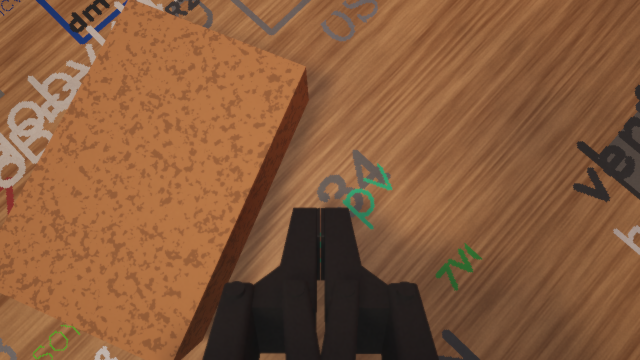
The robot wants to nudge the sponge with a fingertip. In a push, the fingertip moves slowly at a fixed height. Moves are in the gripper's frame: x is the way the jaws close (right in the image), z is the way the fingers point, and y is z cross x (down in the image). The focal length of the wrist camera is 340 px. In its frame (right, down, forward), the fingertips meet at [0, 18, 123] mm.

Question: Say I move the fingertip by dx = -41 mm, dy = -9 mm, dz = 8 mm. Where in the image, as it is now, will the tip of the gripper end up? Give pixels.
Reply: [209, 197]

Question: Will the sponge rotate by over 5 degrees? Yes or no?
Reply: No
